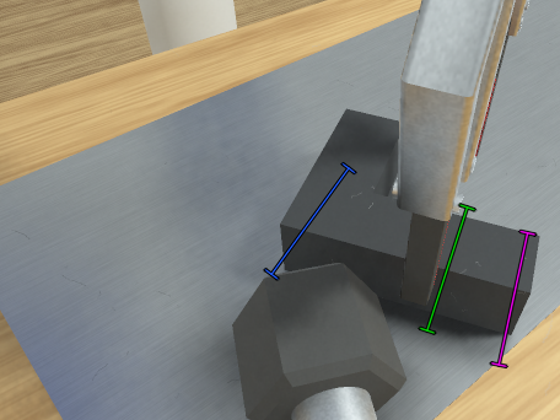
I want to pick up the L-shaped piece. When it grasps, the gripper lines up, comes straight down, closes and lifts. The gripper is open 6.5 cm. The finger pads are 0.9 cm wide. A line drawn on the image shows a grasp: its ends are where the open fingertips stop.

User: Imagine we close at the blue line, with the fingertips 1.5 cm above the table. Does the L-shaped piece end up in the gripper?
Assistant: No
